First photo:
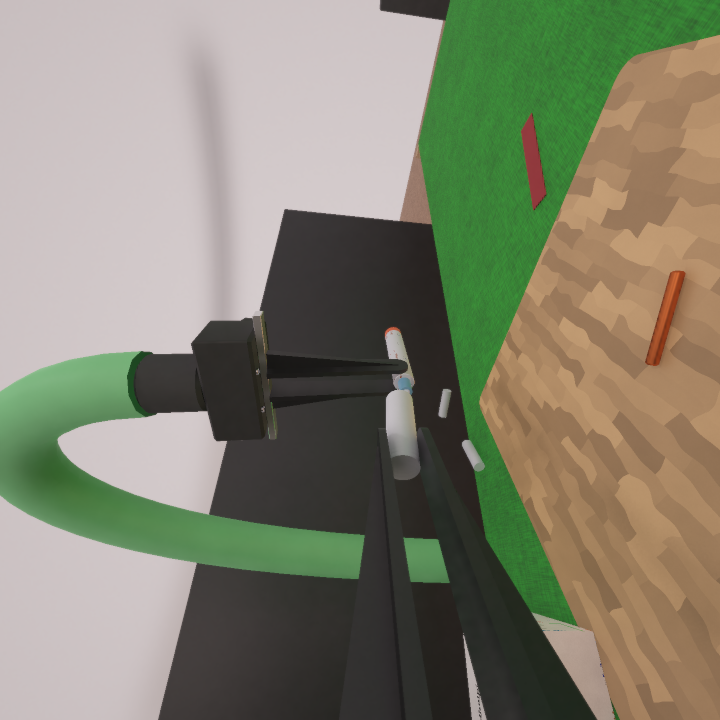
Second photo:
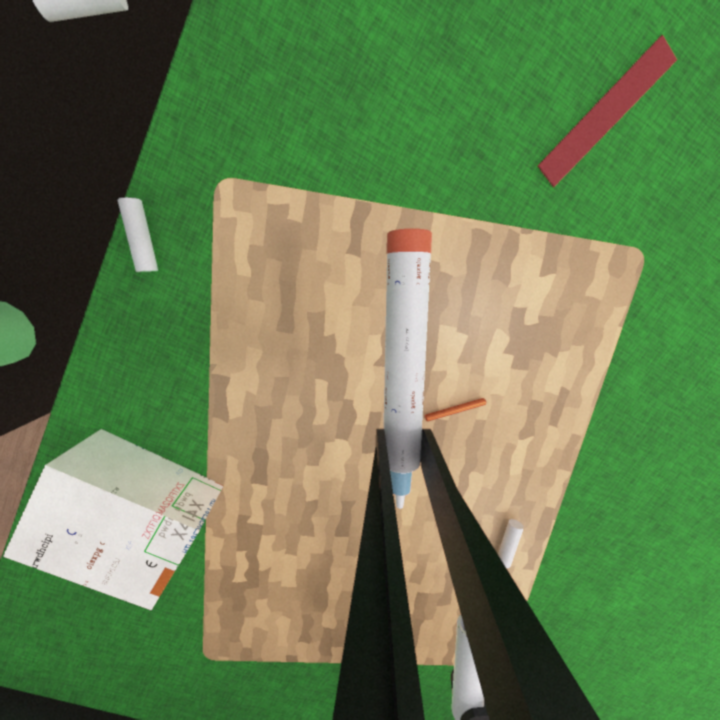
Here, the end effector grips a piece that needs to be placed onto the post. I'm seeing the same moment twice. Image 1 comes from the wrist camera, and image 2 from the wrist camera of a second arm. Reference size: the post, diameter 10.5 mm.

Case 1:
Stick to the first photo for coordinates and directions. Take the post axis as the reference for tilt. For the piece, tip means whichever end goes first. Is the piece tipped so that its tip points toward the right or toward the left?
Its tip points toward the right.

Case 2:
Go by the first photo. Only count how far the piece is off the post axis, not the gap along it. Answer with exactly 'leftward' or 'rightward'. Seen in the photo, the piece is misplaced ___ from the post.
leftward

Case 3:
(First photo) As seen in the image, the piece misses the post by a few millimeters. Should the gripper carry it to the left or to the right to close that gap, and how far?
To the right, 5.6 mm

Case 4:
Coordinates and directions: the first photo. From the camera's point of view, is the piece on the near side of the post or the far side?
The near side.

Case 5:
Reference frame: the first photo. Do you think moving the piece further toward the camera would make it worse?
Yes

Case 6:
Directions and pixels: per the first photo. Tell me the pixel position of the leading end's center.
(399, 400)

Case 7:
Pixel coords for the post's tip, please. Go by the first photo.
(407, 398)

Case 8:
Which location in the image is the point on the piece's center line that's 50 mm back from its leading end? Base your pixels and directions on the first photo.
(402, 467)

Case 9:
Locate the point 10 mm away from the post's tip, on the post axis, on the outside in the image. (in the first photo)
(409, 406)

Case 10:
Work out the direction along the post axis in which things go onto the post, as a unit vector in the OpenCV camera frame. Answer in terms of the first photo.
[-0.01, -0.48, 0.88]

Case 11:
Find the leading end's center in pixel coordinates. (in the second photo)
(473, 625)

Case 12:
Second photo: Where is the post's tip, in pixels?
(399, 506)

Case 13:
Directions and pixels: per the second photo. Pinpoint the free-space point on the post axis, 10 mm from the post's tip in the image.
(399, 524)

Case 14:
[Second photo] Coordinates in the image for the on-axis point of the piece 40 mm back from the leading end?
(468, 695)

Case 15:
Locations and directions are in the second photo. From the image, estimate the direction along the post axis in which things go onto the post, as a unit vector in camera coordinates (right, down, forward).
[0.00, -0.97, -0.24]

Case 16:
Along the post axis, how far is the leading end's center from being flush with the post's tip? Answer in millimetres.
52.9 mm

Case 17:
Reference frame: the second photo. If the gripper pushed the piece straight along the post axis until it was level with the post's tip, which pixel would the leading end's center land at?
(483, 529)

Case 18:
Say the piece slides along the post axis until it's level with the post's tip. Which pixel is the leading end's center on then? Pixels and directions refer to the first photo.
(391, 357)
